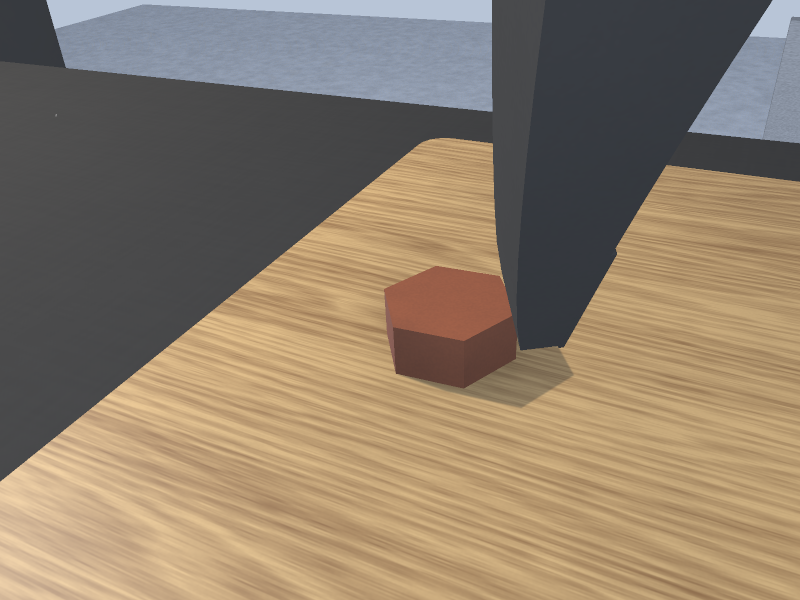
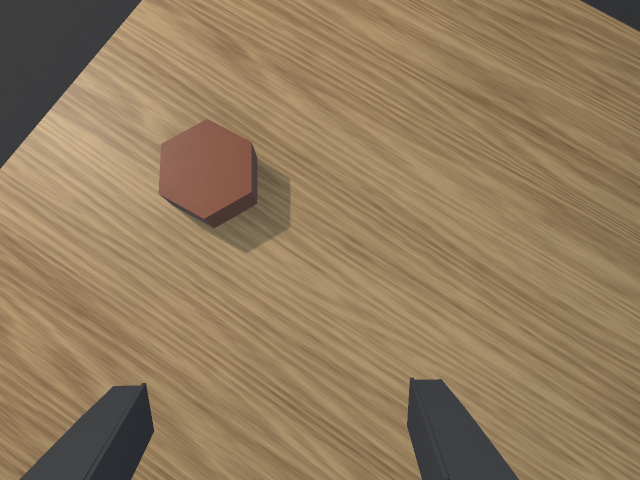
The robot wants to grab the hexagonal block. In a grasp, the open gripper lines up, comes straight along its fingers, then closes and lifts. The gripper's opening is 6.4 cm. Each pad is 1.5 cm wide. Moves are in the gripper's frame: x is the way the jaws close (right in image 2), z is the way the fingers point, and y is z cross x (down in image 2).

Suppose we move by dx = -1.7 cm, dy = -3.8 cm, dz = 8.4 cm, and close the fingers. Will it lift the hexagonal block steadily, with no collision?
No
